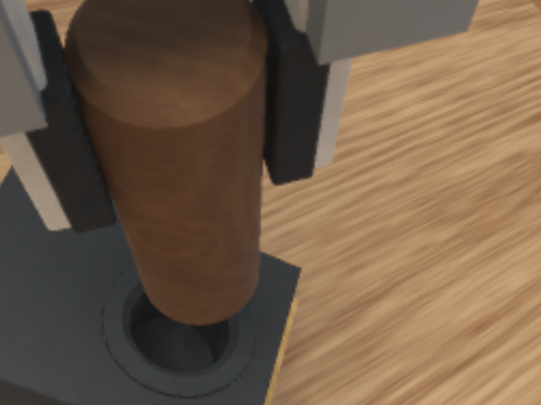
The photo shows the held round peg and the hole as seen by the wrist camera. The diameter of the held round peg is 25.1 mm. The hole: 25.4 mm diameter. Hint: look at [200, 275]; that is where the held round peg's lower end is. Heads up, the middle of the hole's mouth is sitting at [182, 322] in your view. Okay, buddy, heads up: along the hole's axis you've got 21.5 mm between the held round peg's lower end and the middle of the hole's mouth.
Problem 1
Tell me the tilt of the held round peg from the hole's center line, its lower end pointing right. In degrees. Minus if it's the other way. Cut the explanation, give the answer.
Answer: 14

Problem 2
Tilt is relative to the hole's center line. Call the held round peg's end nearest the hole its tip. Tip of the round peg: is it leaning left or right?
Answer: Right.

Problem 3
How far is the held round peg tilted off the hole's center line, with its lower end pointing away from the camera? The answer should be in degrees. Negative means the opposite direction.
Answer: 11

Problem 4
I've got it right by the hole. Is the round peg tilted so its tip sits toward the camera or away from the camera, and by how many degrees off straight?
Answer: Tip away from the camera, 11°

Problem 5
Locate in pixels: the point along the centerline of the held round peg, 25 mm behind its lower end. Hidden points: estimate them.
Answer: [190, 207]

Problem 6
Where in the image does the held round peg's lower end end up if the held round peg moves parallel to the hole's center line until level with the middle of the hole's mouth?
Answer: [181, 322]
